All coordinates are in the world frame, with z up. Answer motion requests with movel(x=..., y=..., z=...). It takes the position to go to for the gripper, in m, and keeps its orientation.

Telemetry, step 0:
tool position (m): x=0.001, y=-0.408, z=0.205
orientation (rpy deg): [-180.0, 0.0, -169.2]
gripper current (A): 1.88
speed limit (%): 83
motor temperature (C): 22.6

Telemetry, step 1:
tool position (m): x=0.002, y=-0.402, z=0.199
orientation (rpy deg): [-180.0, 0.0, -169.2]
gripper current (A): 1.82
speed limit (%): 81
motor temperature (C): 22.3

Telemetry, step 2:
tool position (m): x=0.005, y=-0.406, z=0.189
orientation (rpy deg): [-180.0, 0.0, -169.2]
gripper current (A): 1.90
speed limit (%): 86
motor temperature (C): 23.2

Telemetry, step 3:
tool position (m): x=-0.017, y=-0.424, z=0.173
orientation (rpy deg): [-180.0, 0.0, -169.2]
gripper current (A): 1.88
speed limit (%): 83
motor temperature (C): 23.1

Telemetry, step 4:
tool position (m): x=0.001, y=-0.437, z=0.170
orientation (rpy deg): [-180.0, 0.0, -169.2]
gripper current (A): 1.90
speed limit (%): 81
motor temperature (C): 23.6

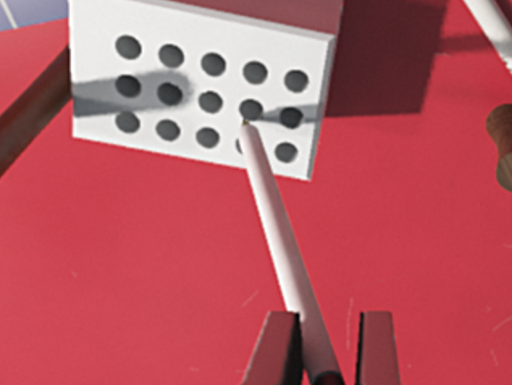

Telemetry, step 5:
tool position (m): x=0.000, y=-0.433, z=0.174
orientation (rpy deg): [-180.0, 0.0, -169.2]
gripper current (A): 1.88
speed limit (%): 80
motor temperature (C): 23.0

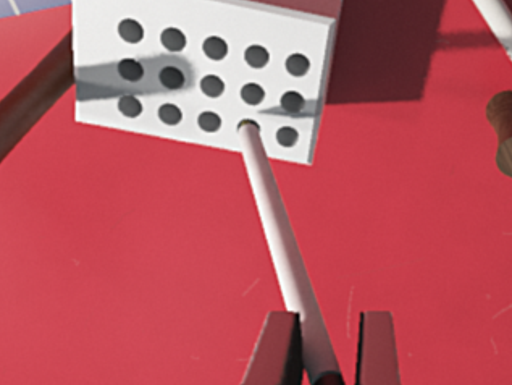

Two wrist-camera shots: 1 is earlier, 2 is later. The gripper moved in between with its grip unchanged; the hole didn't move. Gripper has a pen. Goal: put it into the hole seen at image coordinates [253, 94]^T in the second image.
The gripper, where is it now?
x=0.000, y=-0.433, z=0.174
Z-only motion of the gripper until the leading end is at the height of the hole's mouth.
movel(x=0.000, y=-0.433, z=0.169)
